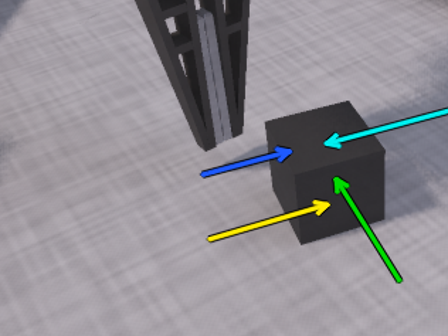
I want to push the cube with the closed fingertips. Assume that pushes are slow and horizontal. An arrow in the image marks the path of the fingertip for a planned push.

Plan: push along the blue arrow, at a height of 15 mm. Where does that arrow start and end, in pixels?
From [203, 174] to [289, 151]

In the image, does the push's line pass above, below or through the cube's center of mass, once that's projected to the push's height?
Above it

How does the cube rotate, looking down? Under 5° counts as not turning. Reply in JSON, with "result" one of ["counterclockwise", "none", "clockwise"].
{"result": "clockwise"}
